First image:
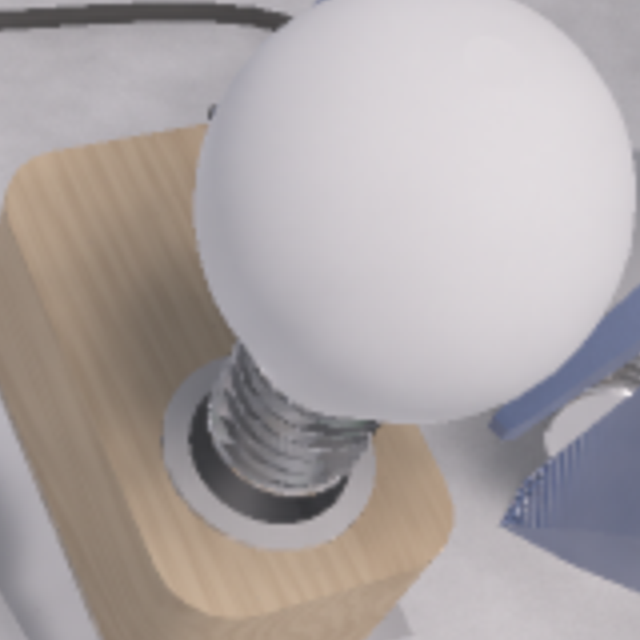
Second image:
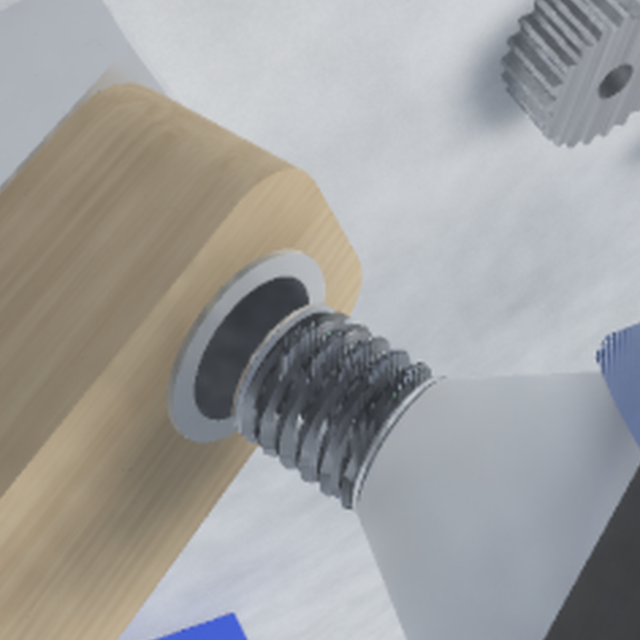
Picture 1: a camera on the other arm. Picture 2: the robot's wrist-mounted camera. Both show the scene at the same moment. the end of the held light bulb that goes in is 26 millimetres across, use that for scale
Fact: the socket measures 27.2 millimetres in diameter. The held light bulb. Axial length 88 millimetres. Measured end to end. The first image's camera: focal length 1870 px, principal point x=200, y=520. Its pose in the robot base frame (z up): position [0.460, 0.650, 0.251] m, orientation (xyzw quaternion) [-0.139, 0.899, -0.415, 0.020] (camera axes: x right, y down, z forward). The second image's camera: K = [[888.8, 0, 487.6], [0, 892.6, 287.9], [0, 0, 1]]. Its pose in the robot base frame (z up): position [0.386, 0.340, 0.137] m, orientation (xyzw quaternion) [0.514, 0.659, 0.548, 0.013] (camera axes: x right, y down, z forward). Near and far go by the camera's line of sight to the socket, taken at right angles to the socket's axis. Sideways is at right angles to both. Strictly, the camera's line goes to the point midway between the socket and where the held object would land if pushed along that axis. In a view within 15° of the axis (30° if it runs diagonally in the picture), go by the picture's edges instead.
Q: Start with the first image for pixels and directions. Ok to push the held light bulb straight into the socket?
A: Yes. It's lined up and straight, so slide it straight in.
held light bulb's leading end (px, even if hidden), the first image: x=282, y=427
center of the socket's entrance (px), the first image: x=270, y=448
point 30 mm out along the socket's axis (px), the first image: x=328, y=351
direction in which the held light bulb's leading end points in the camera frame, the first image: [-0.25, 0.45, 0.86]
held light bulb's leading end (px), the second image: x=284, y=368
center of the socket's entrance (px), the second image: x=255, y=348
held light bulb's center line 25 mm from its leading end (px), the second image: x=405, y=447
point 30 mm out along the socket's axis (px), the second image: x=399, y=440
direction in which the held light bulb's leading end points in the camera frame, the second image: [-0.83, -0.46, 0.31]
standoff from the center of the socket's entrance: 6.5 mm
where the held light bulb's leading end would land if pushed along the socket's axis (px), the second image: x=254, y=349
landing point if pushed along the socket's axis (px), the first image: x=270, y=447
